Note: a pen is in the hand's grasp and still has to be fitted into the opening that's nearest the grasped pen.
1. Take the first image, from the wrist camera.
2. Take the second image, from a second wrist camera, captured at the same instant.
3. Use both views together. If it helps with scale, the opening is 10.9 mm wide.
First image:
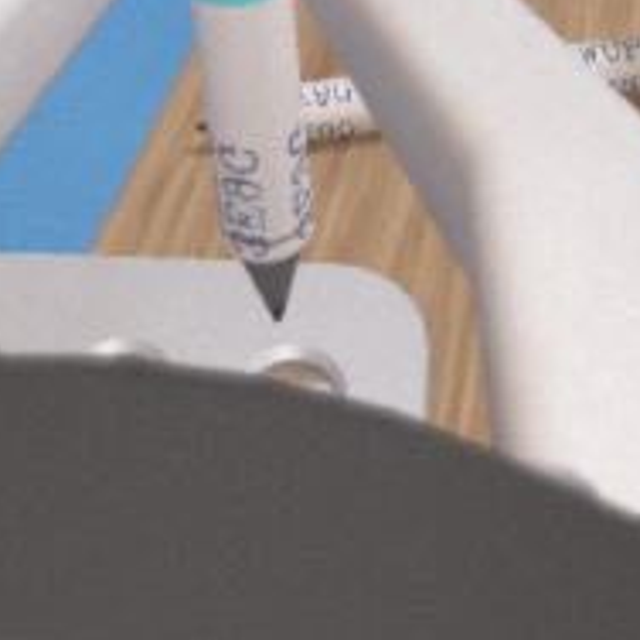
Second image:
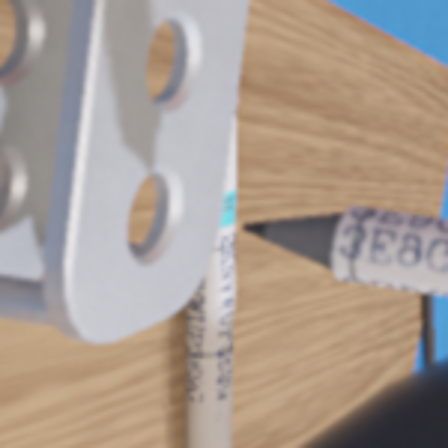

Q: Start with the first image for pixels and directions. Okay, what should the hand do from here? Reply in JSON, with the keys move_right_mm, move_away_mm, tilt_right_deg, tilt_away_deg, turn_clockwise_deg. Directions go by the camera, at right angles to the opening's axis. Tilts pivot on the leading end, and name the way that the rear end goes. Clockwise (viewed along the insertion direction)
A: {"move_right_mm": 0.2, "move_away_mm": -0.3, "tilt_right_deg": 0, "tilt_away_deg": 0, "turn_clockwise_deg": 0}
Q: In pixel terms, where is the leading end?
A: (278,319)
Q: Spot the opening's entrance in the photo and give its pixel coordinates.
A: (288,394)
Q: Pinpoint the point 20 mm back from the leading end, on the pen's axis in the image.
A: (261,174)
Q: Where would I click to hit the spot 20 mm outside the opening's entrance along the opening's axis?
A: (273,258)
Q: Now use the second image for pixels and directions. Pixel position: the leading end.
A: (243,226)
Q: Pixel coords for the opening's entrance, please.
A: (155,215)
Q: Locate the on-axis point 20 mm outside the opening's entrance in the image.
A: (313,239)
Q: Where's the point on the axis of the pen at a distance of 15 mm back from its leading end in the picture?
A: (361,244)
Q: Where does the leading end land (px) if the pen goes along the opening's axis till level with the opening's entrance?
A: (157,213)
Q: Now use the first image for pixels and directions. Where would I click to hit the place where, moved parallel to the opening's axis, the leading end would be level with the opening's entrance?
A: (286,392)
